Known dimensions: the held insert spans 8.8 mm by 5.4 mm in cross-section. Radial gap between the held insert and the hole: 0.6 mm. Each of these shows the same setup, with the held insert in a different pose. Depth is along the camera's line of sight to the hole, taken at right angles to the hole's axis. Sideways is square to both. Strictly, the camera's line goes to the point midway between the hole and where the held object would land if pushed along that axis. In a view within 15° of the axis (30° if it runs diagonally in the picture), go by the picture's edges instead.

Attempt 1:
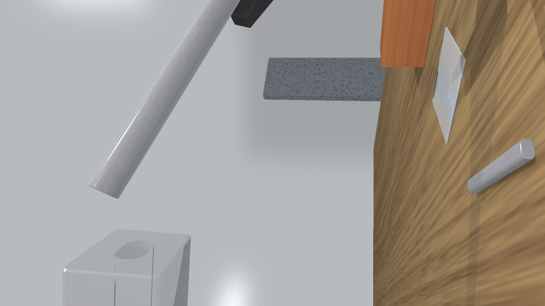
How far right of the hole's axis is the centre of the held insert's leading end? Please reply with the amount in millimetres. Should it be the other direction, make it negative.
-6.3

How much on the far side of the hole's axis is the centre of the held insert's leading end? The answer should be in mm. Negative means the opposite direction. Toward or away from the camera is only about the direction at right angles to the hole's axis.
-5.6

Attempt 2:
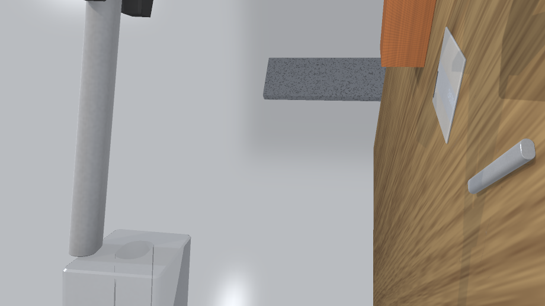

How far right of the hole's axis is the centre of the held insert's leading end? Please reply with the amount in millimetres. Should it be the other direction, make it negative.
-9.7

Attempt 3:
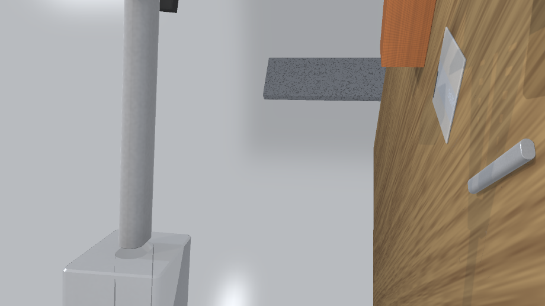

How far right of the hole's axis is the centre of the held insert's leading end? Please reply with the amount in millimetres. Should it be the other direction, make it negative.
0.0

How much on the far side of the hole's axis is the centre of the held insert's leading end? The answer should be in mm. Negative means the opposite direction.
0.0

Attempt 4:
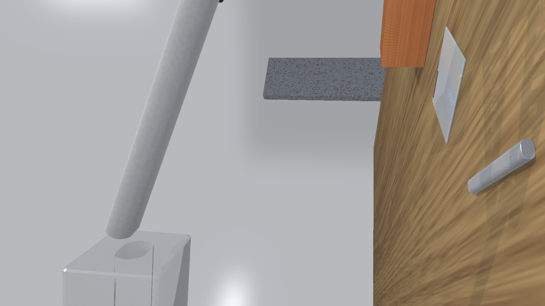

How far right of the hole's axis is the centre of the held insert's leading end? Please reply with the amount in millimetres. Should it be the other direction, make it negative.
-2.6

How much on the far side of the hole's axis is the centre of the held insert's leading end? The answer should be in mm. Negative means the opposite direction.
-3.8

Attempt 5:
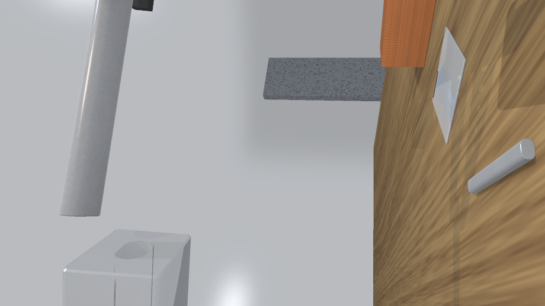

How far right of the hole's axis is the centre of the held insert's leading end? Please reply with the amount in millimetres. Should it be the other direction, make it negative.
-11.0
